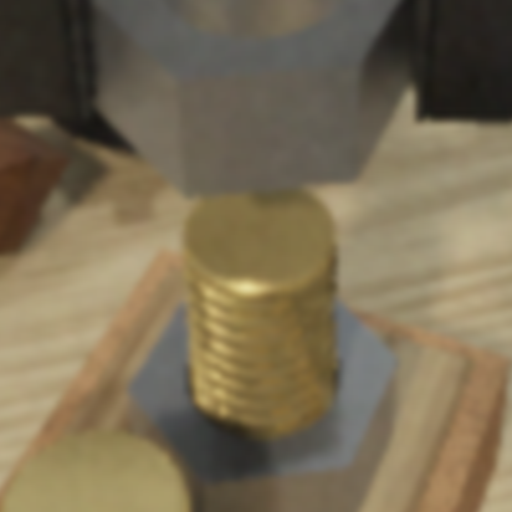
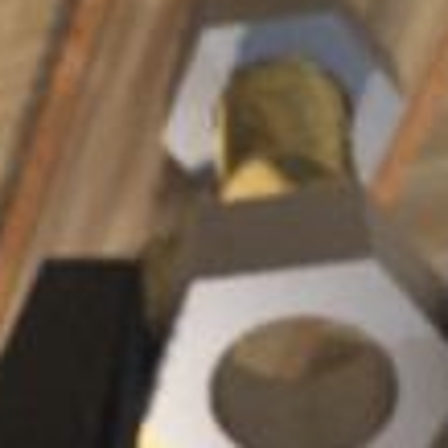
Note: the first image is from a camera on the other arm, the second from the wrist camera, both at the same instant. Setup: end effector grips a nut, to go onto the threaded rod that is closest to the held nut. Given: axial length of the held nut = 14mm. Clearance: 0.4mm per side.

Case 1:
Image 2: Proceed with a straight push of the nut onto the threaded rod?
Yes. It's lined up and straight, so push it straight on.
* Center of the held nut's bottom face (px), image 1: (257, 95)
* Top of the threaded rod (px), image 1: (259, 229)
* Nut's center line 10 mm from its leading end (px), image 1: (254, 10)
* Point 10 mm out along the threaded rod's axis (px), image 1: (257, 156)
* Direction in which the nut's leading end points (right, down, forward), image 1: [-0.02, 0.81, 0.58]
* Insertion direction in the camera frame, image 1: [-0.02, 0.81, 0.58]
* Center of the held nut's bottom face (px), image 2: (297, 308)
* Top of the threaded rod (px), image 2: (289, 215)
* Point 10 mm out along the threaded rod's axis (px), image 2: (292, 265)
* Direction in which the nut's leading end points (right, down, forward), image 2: [0.00, -0.58, 0.81]
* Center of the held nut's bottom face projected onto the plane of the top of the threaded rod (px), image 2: (290, 215)
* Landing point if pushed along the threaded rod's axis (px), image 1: (261, 229)
